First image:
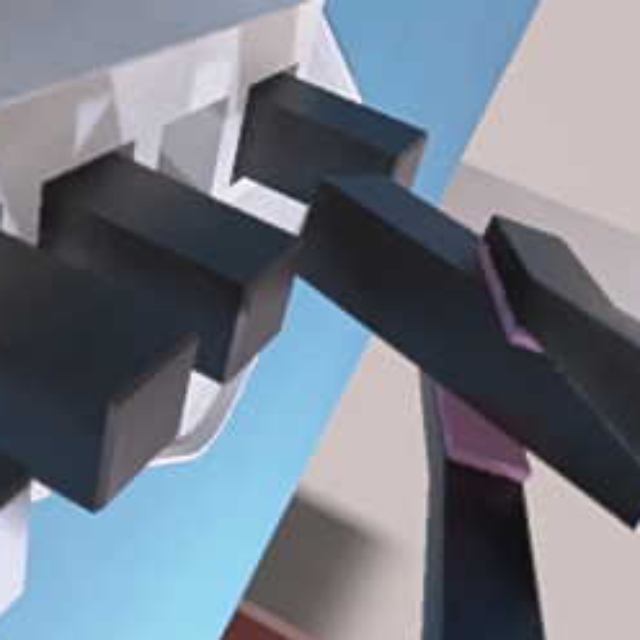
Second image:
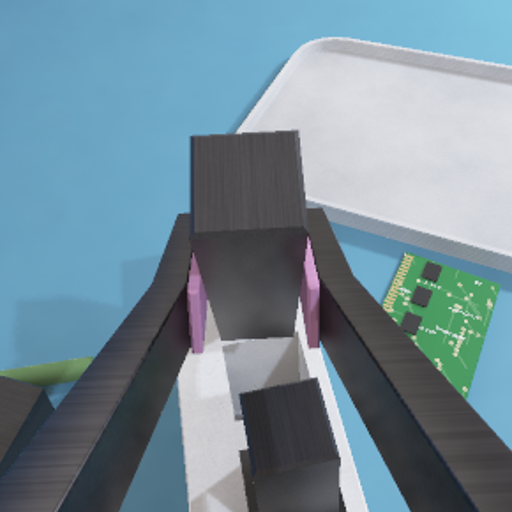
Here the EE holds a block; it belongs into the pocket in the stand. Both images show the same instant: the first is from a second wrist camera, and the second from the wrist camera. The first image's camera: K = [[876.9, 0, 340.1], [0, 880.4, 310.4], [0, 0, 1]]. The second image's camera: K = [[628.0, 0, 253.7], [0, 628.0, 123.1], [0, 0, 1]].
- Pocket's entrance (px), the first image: [188, 166]
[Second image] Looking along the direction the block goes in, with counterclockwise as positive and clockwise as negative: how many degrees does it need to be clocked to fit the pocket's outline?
9°
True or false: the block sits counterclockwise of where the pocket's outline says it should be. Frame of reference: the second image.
False.
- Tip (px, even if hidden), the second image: [255, 303]
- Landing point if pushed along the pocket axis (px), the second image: [262, 363]
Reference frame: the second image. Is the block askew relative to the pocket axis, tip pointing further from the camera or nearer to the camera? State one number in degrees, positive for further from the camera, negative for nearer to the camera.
21
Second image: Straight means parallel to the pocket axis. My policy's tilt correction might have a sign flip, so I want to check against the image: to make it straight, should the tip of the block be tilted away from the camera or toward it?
The tip should be tilted toward the camera.
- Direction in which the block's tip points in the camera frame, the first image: [-0.69, -0.53, 0.49]
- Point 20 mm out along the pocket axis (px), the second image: [263, 335]
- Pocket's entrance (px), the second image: [267, 373]
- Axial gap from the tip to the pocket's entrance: 30.5 mm
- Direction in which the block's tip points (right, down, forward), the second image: [0.02, 0.51, 0.86]
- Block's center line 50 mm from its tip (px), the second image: [250, 238]
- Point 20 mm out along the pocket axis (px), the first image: [277, 206]
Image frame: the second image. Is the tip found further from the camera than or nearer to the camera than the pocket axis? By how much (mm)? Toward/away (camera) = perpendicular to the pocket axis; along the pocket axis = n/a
Further, 3.3 mm
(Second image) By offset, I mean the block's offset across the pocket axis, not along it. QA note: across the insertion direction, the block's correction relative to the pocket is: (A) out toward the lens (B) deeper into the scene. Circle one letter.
A
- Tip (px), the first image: [333, 218]
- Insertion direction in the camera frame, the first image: [-0.88, -0.42, 0.21]
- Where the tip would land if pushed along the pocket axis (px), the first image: [198, 157]
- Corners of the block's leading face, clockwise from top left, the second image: [223, 274], [285, 270], [290, 334], [224, 338]
